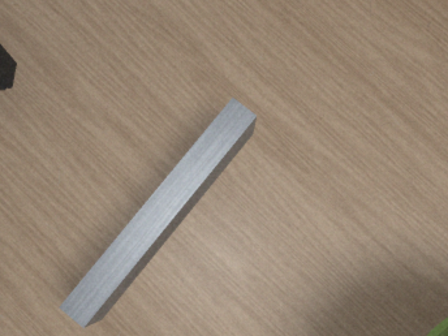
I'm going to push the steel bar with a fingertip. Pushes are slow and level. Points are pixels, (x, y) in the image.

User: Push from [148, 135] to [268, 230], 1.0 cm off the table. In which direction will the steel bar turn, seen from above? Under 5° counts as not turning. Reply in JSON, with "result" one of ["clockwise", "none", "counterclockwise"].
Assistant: {"result": "clockwise"}
